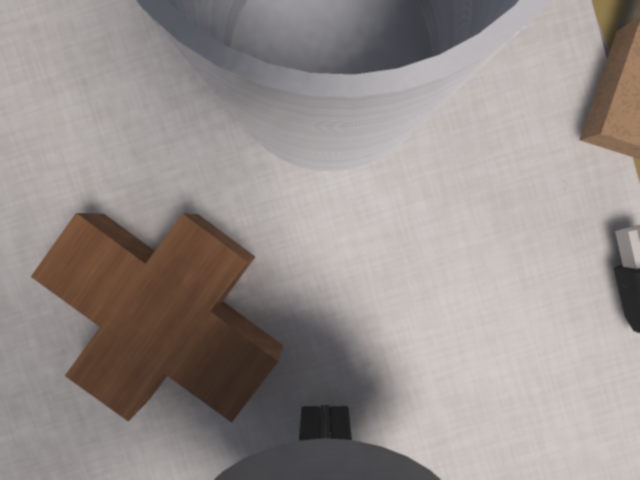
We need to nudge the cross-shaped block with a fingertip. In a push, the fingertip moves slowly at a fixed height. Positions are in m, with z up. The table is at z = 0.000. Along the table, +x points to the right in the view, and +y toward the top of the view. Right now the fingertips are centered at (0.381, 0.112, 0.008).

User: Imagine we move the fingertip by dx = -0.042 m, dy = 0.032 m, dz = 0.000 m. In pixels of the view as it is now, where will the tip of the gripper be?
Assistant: (219, 350)

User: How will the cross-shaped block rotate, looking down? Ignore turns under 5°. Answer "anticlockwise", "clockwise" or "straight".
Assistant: straight

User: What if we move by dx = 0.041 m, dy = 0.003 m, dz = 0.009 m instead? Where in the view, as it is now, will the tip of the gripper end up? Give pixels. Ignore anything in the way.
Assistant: (432, 433)
